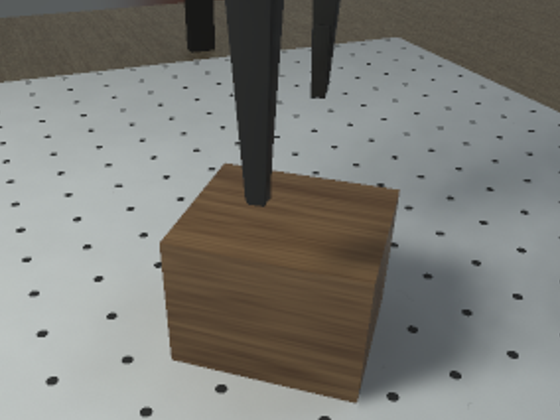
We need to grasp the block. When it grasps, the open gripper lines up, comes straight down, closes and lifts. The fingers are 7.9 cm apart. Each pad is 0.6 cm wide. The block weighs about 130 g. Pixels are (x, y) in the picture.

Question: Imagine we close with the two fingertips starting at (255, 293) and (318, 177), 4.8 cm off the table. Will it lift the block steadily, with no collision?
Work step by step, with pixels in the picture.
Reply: Way in: clear.
The fingers overlap it by 0.4 cm from their tips.
Width at the pads: 6.0 cm
Once gripped, the pads press on it head-on.
Weight: about 130 g
Center of mass: (286, 274), 0.2 cm horizontally from the middle of where it's gripped
The pads can hold that.
Answer: Yes.
